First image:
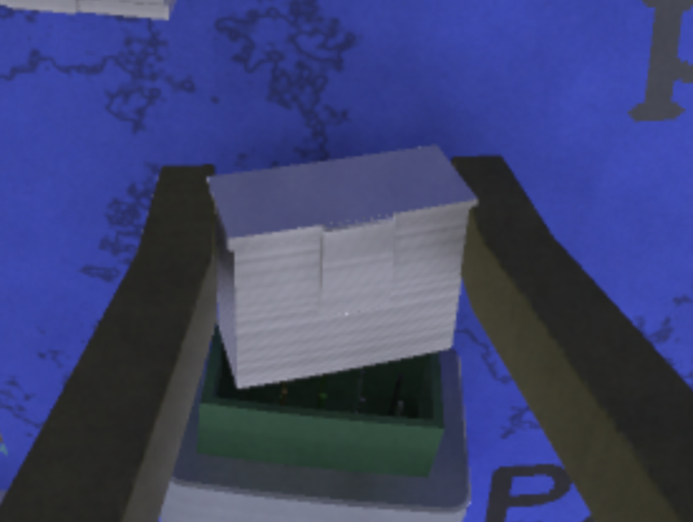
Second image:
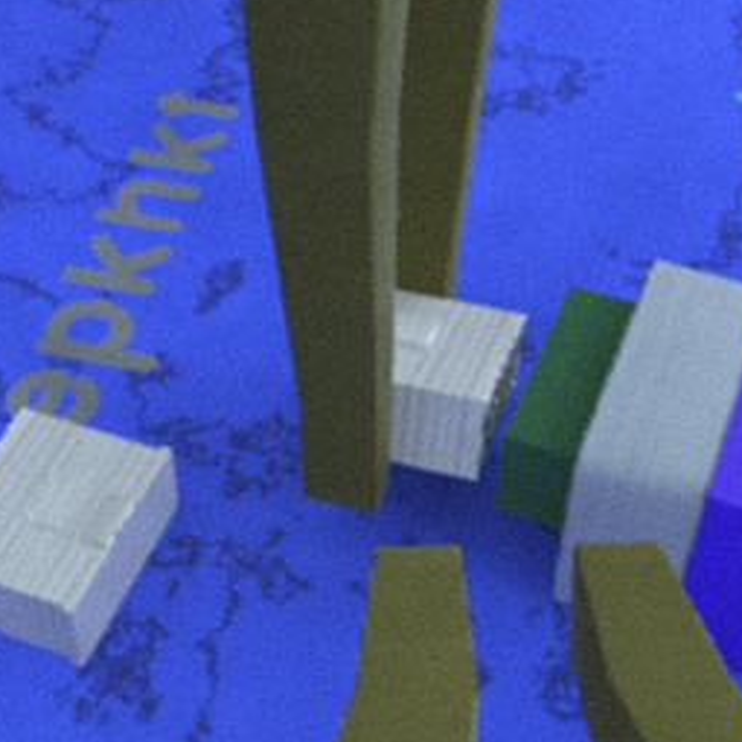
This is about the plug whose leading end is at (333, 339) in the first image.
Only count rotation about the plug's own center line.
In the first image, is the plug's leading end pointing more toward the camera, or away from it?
Away
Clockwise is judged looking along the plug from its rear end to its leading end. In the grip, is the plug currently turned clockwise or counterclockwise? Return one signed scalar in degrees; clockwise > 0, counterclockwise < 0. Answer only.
-11
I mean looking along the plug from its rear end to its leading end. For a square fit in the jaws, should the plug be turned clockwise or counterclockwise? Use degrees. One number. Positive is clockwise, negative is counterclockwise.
11
